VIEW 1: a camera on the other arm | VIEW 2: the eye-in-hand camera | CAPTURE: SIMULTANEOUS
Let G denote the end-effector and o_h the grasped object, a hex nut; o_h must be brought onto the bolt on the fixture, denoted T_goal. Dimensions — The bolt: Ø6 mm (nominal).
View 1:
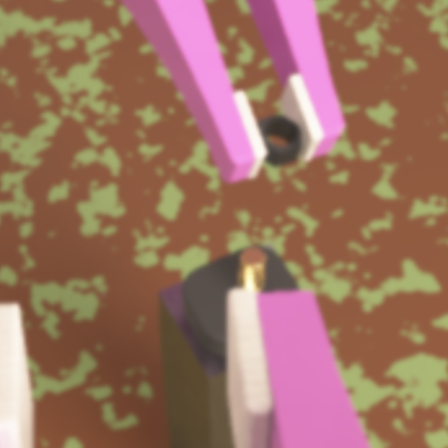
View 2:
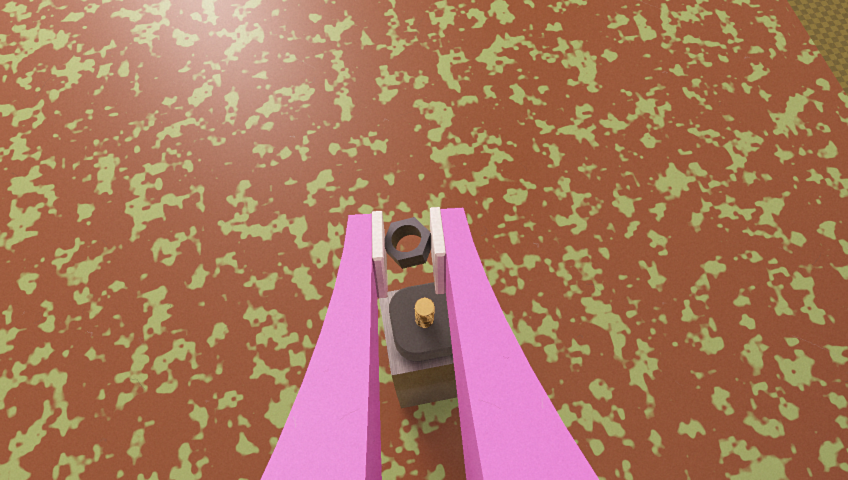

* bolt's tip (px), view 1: (253, 256)
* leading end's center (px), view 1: (274, 148)
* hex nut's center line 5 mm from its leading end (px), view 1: (279, 133)
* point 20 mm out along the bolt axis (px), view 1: (256, 207)
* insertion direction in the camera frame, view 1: [0.01, 0.48, 0.88]
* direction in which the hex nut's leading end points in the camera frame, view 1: [-0.14, 0.51, 0.85]
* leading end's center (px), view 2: (410, 248)
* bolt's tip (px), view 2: (424, 306)
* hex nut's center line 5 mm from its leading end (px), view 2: (406, 238)
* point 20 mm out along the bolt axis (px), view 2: (424, 281)
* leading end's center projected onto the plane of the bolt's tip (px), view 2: (414, 306)
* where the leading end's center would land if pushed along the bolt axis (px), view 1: (265, 253)
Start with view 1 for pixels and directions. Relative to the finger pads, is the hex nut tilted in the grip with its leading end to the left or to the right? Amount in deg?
9 degrees left
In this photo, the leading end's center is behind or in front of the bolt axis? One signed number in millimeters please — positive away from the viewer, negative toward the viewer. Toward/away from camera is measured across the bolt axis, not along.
1
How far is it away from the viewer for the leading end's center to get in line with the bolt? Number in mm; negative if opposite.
-1
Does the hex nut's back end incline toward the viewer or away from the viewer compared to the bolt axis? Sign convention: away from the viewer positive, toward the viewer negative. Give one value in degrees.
4
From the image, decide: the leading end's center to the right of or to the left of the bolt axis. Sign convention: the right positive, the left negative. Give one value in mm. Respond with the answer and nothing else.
3
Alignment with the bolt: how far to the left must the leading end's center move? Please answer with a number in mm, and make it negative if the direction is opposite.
3
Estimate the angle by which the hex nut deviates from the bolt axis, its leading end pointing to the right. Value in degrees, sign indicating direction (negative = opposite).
-9
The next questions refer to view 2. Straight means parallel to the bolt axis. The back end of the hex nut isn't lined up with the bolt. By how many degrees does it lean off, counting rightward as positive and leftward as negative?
-9°
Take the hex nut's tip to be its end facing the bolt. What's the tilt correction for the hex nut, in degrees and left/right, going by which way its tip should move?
9° left
